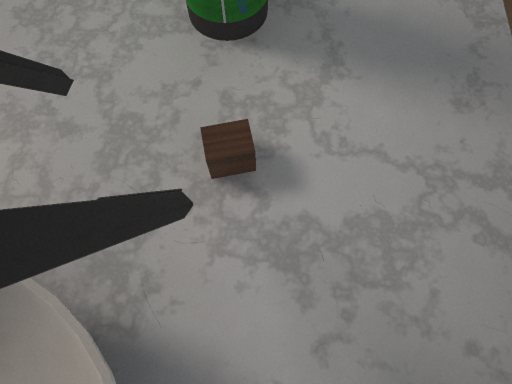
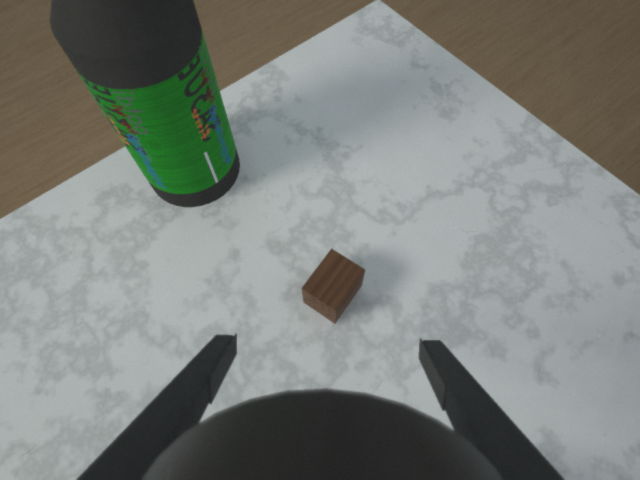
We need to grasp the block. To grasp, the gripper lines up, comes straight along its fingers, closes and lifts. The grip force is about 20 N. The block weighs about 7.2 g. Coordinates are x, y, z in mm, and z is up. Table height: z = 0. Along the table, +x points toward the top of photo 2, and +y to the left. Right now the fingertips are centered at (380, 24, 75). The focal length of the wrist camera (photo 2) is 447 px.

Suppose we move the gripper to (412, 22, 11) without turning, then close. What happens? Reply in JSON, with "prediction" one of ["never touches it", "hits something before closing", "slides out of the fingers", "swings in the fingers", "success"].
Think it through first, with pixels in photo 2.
Open fingertips: (269, 307) and (393, 310)
Their height above the table: 11 mm
Way in: clear.
The fingers overlap it by 12 mm from their tips.
They meet a corner or a slope.
That's too steep for friction to hold.
Answer: {"prediction": "slides out of the fingers"}
